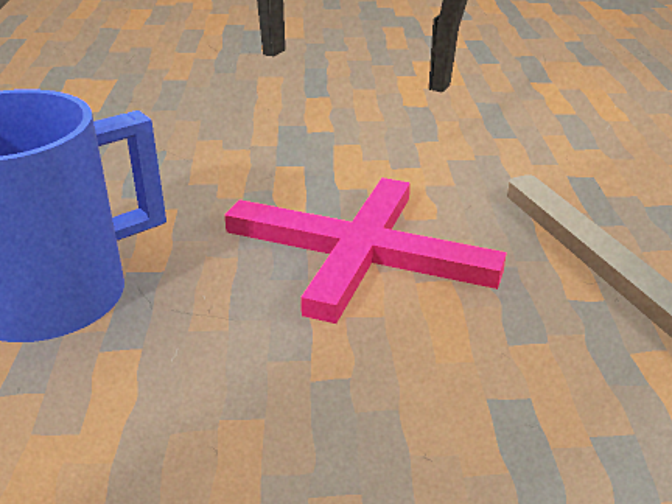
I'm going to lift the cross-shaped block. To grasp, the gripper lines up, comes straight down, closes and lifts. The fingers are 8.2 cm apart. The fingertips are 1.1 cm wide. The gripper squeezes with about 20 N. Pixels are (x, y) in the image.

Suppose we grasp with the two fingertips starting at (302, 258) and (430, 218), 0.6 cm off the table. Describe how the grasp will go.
It's held firmly, and lifts cleanly.
